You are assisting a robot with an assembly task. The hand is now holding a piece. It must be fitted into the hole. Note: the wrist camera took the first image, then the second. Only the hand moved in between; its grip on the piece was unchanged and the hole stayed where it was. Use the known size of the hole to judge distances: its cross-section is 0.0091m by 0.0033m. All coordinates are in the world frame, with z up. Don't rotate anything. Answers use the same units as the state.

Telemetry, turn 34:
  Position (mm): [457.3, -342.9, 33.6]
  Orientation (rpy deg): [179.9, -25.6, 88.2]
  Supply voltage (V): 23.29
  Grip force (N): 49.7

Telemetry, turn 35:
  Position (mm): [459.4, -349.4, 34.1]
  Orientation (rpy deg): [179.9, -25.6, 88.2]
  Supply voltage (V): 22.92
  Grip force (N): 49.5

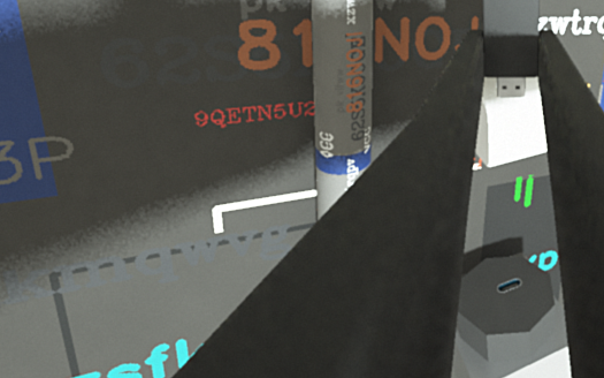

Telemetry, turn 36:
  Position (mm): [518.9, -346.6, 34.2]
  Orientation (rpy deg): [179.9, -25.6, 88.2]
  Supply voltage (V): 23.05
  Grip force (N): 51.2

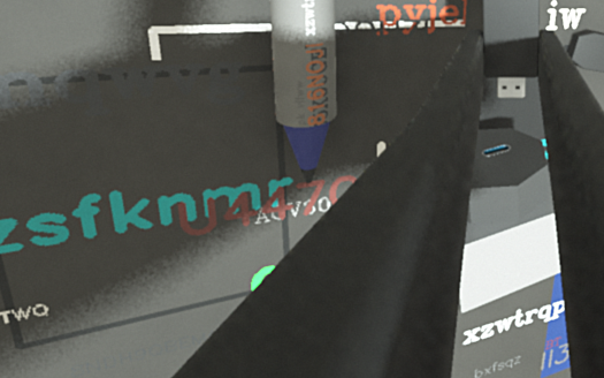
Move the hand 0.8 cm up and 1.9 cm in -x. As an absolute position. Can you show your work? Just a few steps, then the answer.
Now at [518.9, -346.6, 34.2]
Move by [-19.0, 0.0, 8.0]
x: 518.9 - 19.0 = 499.9
y: -346.6 + 0.0 = -346.6
z: 34.2 + 8.0 = 42.2
Answer: [499.9, -346.6, 42.2]
